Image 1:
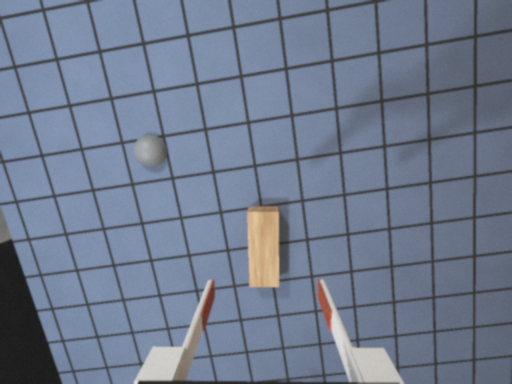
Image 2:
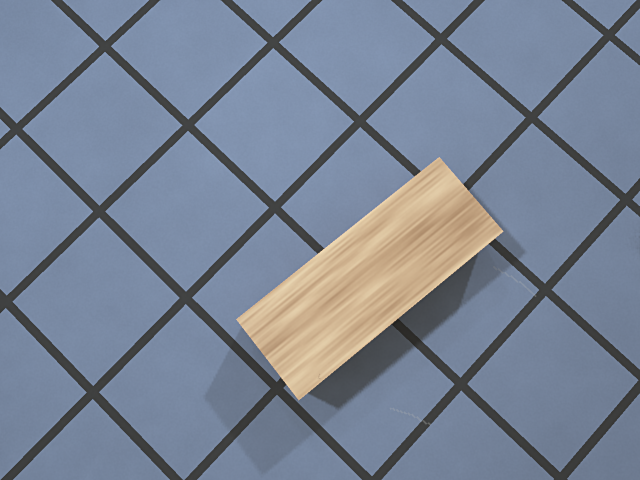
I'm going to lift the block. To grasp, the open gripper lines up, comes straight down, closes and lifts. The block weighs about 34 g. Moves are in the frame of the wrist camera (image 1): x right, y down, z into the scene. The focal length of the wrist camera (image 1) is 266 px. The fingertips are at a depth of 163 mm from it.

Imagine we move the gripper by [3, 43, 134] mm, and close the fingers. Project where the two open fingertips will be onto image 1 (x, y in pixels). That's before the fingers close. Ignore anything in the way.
[236, 283] and [292, 283]

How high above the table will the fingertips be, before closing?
10 mm

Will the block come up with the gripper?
Yes.
